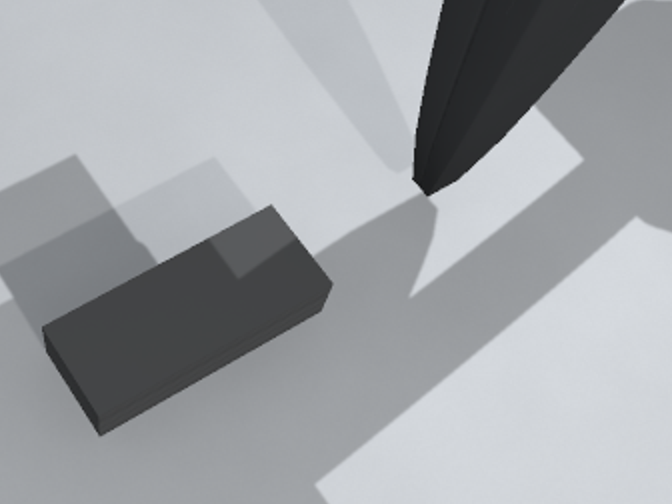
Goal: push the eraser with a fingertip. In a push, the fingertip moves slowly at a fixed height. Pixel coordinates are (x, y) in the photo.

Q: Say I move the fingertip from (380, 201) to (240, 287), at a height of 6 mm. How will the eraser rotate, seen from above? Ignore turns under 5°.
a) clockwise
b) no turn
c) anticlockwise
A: b
